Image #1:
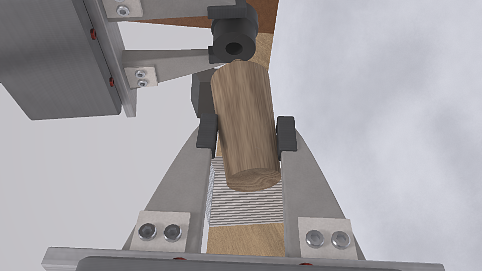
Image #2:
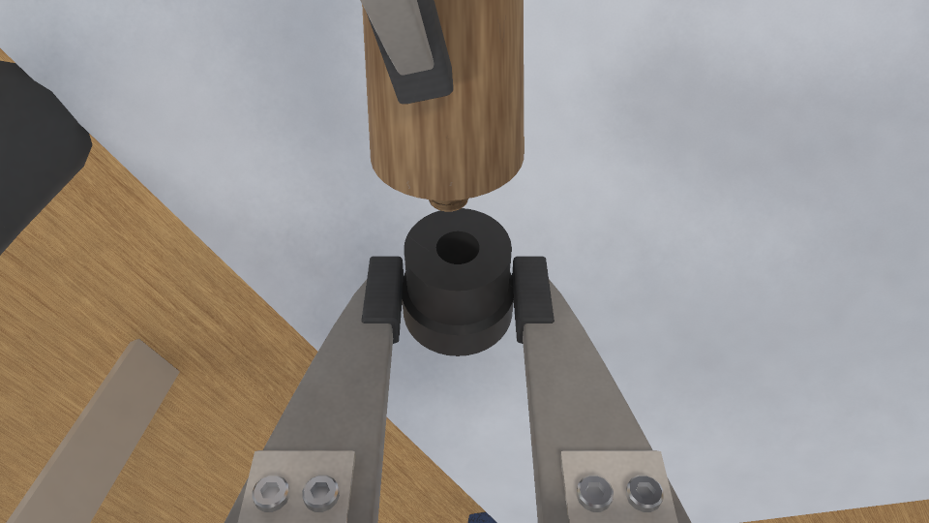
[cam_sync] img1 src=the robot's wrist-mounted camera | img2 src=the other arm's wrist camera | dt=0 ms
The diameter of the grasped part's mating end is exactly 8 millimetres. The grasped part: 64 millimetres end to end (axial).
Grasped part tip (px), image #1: (237, 64)
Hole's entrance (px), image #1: (234, 48)
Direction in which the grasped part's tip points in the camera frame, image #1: [-0.10, -0.85, 0.52]
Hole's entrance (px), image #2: (457, 247)
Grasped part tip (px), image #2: (448, 199)
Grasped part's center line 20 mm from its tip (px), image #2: (446, 111)
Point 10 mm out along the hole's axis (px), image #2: (457, 215)
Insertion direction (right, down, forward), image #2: [0.00, 0.63, 0.78]
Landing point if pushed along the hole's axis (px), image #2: (449, 240)
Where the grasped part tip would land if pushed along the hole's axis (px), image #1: (237, 46)
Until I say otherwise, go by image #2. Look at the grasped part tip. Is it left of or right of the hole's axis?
Left
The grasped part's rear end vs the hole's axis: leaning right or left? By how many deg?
1 deg left
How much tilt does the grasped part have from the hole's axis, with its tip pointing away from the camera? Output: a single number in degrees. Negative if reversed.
-7
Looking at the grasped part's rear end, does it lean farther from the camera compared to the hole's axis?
Yes
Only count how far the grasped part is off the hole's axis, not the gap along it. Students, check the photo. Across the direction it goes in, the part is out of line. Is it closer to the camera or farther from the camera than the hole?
Farther
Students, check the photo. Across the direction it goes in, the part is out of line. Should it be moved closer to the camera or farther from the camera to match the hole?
Closer
